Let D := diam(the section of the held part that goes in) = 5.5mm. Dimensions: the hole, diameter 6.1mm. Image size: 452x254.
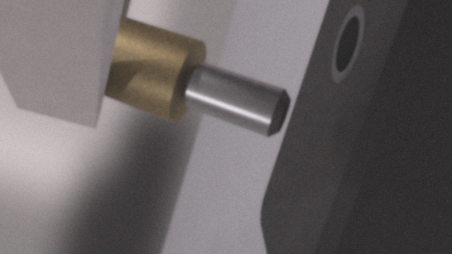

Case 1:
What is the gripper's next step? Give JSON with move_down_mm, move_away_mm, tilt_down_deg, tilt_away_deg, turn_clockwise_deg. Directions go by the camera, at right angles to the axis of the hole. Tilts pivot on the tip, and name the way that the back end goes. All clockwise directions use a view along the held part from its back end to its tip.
{"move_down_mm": -8.9, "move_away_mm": 0.4, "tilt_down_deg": 4, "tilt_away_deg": -20, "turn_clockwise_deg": 0}
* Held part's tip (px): [284, 115]
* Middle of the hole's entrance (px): [347, 44]
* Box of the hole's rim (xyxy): [336, 16, 359, 72]
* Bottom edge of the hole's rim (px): [340, 72]
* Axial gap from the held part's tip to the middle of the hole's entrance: 4.5 mm
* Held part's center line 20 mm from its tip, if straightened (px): [101, 70]
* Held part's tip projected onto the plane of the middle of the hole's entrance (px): [327, 126]
